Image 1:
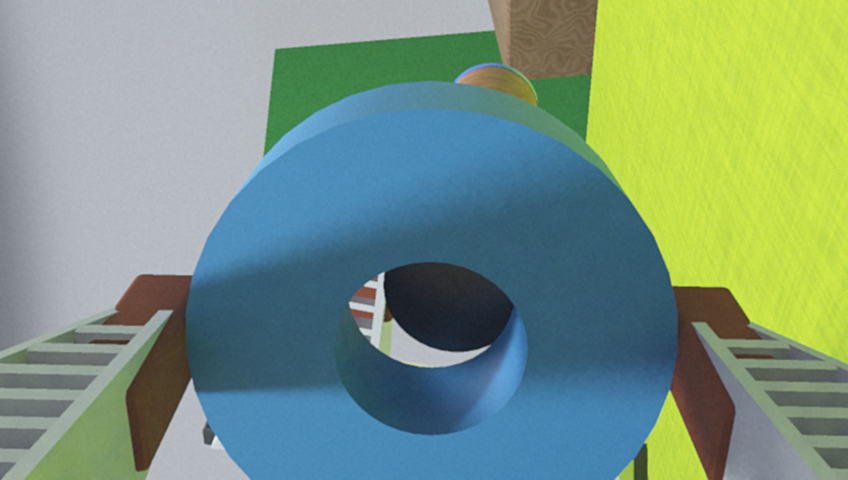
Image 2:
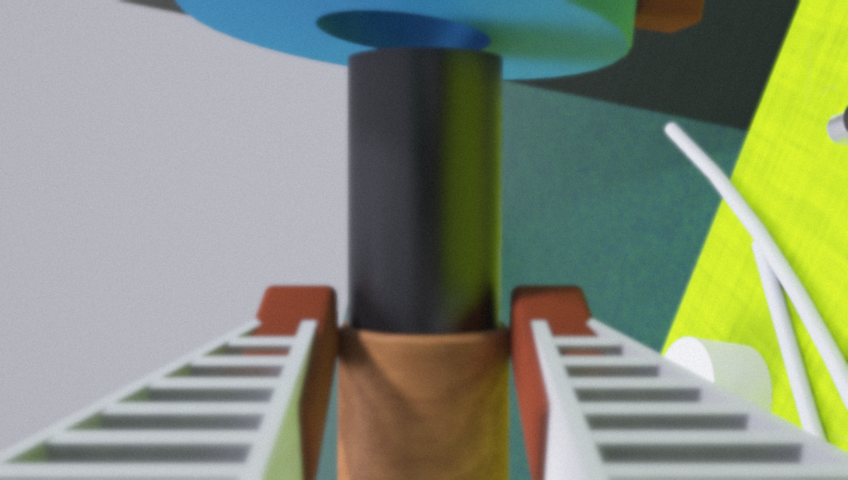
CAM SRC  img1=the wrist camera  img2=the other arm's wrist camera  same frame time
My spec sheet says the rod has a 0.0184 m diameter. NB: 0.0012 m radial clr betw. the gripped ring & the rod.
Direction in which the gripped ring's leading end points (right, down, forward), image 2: [-0.10, 0.99, 0.00]
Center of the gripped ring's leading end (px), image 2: [403, 34]
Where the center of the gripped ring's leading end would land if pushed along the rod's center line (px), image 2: [403, 59]

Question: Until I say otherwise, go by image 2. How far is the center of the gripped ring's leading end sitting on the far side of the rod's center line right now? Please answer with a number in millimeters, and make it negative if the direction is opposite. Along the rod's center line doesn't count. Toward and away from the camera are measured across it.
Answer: 0.4
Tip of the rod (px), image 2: [425, 59]
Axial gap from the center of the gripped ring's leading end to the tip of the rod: 3.0 mm
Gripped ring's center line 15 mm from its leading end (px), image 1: [430, 347]
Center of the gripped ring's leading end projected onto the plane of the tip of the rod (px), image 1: [434, 282]
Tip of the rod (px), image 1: [453, 289]

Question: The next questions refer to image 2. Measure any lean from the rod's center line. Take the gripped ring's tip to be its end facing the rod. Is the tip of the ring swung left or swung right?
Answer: It's swung left.

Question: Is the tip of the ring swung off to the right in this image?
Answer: No.

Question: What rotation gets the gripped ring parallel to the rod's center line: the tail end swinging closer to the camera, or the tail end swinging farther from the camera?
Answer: Closer

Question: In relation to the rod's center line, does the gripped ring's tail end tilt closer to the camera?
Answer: No
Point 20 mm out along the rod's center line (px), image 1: [437, 368]
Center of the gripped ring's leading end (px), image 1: [431, 292]
